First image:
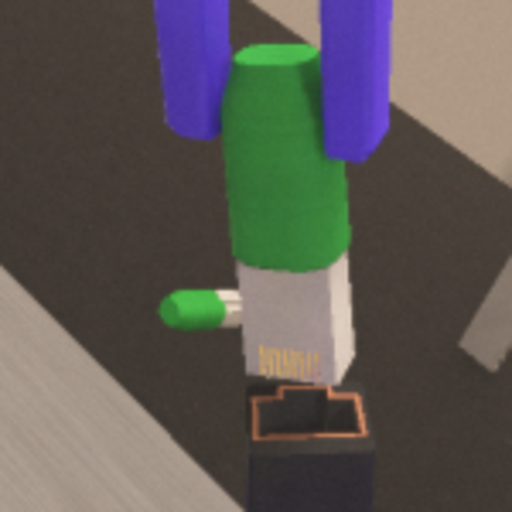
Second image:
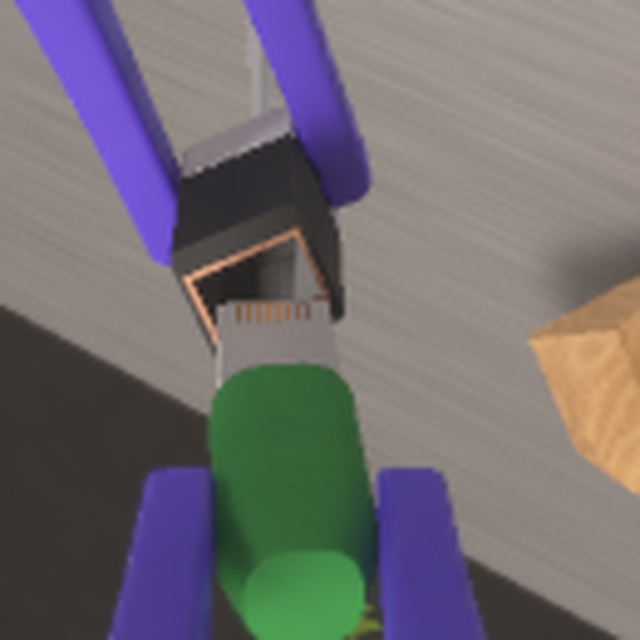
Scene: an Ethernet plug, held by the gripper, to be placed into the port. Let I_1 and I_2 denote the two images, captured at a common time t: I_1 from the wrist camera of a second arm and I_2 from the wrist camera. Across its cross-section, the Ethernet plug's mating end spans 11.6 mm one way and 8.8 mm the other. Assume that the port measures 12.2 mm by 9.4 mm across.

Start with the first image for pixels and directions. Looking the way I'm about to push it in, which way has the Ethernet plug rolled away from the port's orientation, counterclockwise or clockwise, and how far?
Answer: Clockwise, 24.0°.

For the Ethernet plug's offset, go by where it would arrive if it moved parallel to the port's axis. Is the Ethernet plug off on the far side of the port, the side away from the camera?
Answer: Yes

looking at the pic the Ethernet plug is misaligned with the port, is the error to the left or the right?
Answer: to the left

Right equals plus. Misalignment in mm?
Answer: -0.9 mm

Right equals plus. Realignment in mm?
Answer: 0.9 mm

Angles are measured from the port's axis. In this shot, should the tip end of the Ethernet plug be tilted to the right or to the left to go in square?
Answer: It should be tilted to the left.

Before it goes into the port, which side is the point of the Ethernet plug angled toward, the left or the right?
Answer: It's angled toward the right.

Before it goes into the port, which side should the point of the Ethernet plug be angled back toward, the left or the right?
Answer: It should be angled back toward the left.
